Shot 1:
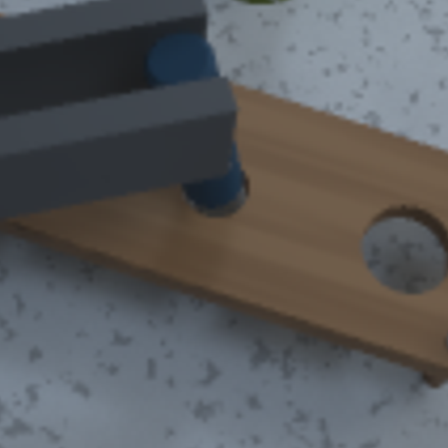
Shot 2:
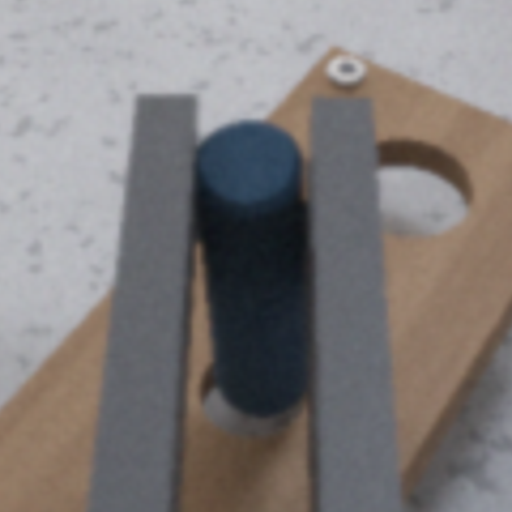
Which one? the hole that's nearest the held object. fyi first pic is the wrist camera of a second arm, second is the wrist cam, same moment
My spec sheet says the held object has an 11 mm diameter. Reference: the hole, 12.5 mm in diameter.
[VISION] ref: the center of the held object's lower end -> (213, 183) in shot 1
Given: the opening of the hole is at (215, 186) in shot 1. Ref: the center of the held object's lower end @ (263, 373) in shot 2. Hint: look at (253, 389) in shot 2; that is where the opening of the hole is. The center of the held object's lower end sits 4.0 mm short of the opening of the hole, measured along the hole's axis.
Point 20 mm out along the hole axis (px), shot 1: (223, 132)
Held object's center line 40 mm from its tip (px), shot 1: (178, 59)
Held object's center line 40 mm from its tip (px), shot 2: (247, 162)
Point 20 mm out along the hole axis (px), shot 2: (256, 265)
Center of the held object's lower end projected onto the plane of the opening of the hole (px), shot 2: (262, 397)
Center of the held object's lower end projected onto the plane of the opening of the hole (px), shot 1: (212, 192)
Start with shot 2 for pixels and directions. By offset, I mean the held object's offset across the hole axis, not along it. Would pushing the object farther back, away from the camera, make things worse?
No
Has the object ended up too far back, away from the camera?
No
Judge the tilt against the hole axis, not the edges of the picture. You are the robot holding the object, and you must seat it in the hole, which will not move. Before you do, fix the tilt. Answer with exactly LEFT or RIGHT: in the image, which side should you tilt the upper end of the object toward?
RIGHT
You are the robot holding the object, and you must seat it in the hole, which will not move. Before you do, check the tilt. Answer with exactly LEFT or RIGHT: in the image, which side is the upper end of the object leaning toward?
LEFT
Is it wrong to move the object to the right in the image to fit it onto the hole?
Yes
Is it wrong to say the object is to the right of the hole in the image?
No
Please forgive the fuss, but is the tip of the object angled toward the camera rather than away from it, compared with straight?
No
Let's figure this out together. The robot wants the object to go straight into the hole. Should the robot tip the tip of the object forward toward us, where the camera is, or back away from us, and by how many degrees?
Forward toward us, 10.5 degrees.
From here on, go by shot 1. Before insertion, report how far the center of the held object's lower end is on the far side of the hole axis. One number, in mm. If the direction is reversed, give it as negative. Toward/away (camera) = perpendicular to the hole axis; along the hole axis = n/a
-1.4
